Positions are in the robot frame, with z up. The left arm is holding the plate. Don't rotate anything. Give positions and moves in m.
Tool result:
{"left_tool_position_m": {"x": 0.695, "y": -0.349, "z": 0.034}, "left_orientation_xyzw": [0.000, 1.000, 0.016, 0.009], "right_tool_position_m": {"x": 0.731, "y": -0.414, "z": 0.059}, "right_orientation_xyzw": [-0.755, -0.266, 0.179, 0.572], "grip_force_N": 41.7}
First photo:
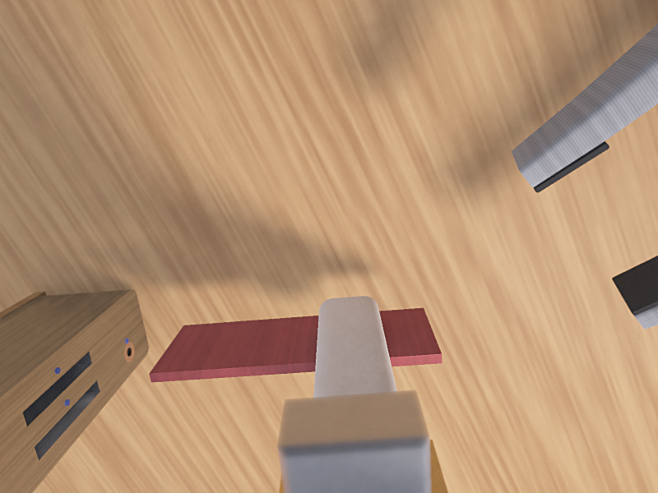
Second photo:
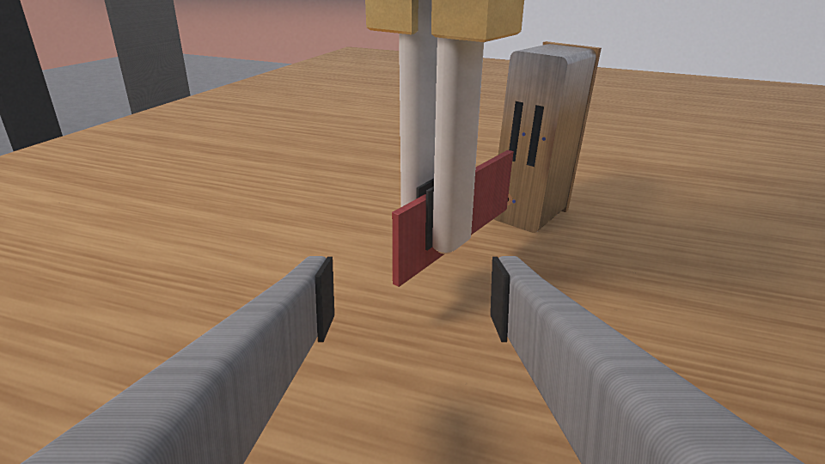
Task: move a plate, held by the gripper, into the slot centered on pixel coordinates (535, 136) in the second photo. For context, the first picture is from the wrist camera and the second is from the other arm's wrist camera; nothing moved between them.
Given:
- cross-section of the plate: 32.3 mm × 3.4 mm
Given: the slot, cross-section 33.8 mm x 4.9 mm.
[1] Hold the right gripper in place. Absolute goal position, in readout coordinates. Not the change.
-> {"x": 0.731, "y": -0.414, "z": 0.059}
